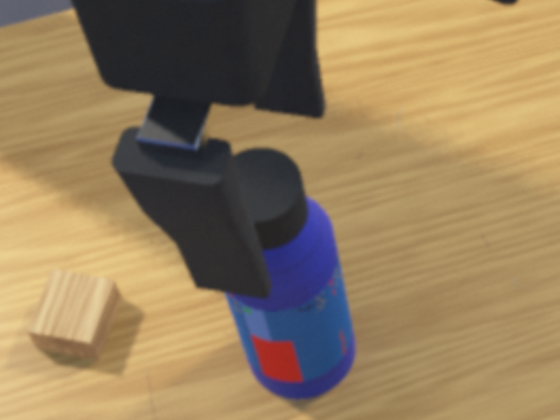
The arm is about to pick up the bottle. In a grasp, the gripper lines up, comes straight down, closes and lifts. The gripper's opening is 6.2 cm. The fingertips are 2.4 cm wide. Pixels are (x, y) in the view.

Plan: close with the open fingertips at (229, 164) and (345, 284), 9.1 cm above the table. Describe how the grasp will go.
It's held firmly, and lifts cleanly.
